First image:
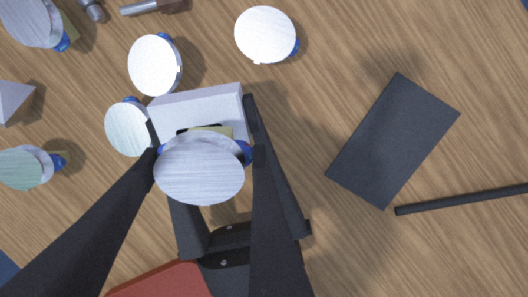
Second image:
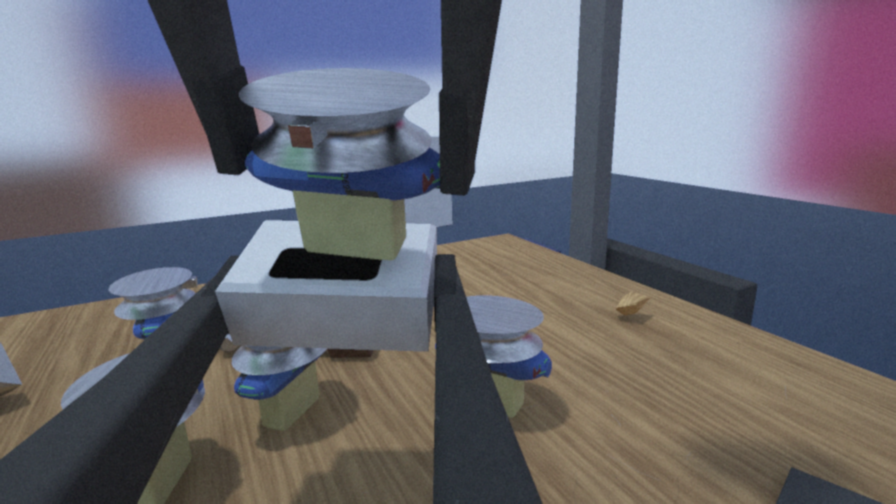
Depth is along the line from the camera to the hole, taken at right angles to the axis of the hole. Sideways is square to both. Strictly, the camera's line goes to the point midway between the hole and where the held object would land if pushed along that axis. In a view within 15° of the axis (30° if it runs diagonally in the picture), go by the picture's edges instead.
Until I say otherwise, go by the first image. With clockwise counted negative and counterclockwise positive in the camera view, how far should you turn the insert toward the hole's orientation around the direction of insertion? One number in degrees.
+8°

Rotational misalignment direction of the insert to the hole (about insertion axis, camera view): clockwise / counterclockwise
clockwise

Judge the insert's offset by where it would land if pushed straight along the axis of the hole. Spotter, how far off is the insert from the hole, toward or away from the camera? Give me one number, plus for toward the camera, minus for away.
+7.3 mm

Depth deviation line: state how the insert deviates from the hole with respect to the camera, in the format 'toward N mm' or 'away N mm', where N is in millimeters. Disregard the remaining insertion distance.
toward 7.3 mm

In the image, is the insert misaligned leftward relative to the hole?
No

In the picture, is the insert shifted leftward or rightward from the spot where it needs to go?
It's shifted rightward.

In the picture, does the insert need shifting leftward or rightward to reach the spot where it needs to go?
It needs shifting leftward.
